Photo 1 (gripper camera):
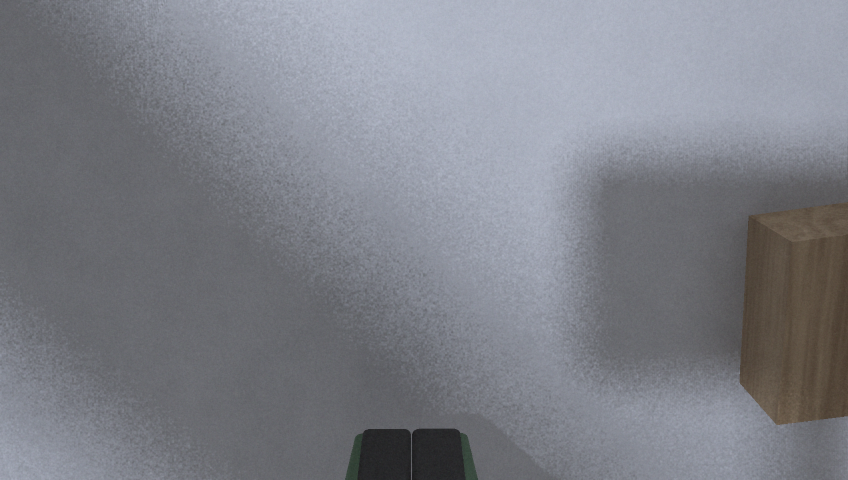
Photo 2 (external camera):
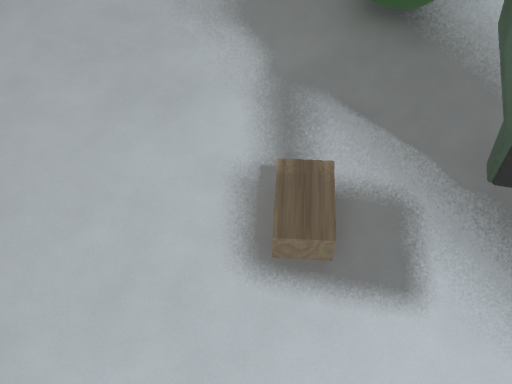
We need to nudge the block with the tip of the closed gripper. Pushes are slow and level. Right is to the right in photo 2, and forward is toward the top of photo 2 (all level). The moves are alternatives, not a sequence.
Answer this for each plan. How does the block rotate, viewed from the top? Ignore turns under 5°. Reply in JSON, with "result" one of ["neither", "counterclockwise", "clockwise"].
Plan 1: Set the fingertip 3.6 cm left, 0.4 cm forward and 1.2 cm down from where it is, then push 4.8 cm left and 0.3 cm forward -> {"result": "counterclockwise"}
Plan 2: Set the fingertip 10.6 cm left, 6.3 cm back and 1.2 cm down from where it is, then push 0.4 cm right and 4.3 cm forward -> {"result": "clockwise"}
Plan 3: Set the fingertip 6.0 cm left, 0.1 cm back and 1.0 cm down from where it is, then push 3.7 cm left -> {"result": "counterclockwise"}
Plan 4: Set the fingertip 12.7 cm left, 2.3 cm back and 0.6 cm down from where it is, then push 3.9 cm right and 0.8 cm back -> {"result": "counterclockwise"}
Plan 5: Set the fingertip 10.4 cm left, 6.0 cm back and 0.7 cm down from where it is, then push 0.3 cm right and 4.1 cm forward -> {"result": "clockwise"}
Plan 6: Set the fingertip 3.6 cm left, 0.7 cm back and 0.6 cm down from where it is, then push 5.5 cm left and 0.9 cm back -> {"result": "clockwise"}
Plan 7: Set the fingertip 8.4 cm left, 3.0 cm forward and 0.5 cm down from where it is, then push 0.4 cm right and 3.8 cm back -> {"result": "clockwise"}
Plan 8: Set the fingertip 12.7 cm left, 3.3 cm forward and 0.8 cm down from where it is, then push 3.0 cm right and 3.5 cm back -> {"result": "clockwise"}
